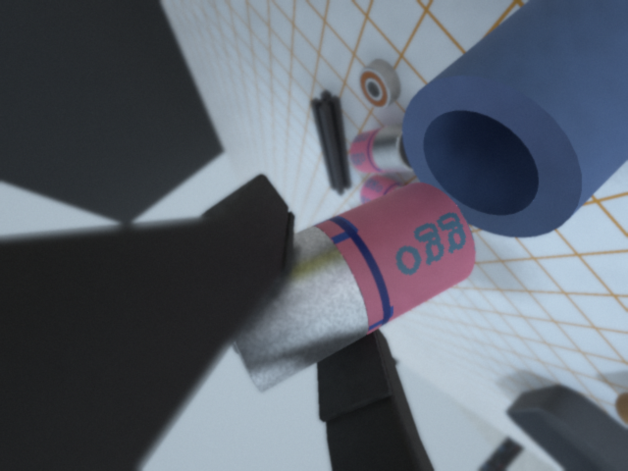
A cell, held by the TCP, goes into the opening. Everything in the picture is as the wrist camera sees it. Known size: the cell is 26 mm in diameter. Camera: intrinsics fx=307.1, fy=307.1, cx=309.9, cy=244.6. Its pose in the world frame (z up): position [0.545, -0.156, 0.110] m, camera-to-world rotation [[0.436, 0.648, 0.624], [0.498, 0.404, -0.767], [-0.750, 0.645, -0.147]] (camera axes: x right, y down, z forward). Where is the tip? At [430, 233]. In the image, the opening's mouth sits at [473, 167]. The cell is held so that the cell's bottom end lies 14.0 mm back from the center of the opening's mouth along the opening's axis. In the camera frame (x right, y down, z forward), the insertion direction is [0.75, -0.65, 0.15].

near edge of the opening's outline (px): [510, 129]
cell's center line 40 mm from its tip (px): [279, 307]
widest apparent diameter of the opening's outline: 128 px
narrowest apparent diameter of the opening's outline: 88 px
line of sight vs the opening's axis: 52°
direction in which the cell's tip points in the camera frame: [0.88, -0.39, 0.25]
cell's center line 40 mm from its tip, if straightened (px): [305, 349]
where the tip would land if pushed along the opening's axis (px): [470, 197]

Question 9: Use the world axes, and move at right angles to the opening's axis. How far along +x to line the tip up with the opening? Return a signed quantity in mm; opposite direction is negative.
-9.7

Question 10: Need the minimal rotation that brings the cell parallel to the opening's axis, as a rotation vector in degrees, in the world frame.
[-5, 17, 0]

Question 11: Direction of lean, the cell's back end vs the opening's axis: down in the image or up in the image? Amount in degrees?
up, 14°

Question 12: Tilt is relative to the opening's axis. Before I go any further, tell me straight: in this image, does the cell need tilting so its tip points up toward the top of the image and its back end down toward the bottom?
Yes

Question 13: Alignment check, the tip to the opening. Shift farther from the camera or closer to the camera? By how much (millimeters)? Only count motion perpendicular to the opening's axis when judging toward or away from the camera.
closer, 8.7 mm

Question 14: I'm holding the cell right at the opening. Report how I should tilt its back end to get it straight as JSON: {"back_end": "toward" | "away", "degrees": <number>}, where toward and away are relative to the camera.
{"back_end": "away", "degrees": 10}

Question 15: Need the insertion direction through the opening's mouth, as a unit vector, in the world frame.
[0.00, 0.00, -1.00]

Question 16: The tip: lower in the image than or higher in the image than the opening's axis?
lower
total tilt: 17°
